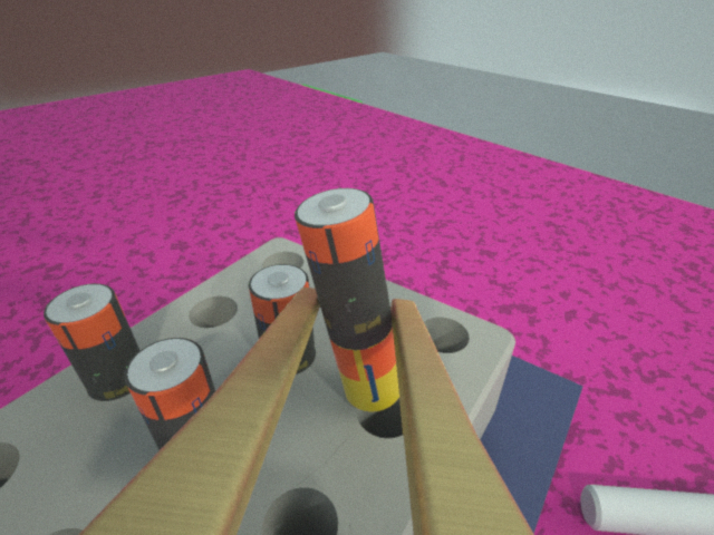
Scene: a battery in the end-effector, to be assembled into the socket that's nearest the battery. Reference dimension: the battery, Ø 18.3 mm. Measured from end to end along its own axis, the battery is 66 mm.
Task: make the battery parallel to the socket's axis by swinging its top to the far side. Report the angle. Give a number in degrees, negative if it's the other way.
1

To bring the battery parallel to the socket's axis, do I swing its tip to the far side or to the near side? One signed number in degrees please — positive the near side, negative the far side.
1

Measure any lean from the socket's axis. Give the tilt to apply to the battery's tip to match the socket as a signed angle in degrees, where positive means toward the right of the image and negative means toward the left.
-9°

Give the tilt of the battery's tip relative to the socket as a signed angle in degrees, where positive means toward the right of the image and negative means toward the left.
+9°

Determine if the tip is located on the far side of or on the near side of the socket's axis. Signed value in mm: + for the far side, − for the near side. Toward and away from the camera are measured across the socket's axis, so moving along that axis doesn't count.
6.3

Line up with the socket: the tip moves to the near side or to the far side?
Near side

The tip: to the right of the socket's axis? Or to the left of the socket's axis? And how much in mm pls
4.2 mm left

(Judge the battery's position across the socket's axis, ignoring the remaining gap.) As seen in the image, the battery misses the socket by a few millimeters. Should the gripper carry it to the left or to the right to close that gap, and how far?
To the right, 4.2 mm

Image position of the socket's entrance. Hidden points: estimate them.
[386, 410]

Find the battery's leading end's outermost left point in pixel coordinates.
[345, 388]

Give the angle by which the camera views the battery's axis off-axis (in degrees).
39

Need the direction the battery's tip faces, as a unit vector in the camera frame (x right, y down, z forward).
[0.16, 0.80, 0.58]

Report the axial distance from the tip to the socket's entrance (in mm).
2.9

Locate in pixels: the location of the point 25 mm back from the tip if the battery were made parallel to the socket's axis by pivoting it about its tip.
[375, 329]

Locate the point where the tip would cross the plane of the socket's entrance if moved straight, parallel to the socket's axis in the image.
[373, 393]
